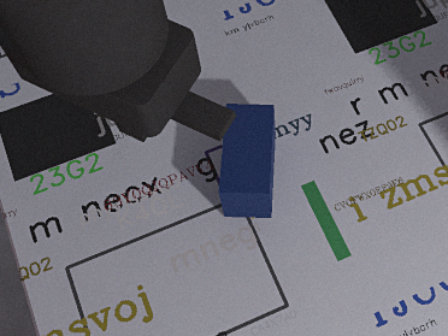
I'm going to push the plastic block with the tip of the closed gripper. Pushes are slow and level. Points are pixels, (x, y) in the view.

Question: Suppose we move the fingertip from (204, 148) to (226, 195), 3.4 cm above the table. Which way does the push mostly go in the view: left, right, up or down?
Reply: down

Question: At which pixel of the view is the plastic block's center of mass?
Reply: (249, 161)

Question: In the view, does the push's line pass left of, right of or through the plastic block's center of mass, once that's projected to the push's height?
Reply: Left of it

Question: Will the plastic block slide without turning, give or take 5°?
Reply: No.
